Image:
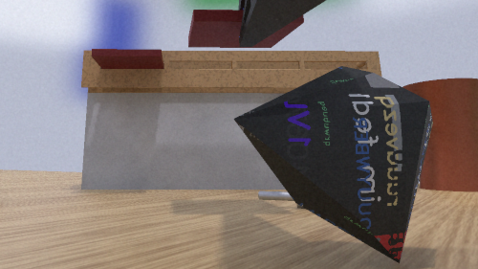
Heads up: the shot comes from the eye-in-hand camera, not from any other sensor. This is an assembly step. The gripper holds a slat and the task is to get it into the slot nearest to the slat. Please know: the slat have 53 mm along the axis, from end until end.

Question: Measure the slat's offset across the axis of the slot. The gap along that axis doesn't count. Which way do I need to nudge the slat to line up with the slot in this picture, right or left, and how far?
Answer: Left, 13 mm

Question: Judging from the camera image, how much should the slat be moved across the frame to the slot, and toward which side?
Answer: 13 mm toward the left

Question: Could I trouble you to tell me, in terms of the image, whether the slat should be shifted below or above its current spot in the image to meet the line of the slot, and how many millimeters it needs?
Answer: Above, 6 mm

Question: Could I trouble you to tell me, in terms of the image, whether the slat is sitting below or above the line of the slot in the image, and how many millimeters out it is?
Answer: Below, 6 mm

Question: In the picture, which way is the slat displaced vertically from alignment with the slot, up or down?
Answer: Down

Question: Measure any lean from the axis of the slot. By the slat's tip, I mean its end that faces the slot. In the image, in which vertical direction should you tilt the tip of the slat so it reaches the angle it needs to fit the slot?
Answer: Down

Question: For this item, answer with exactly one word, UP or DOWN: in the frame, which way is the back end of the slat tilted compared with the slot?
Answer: DOWN
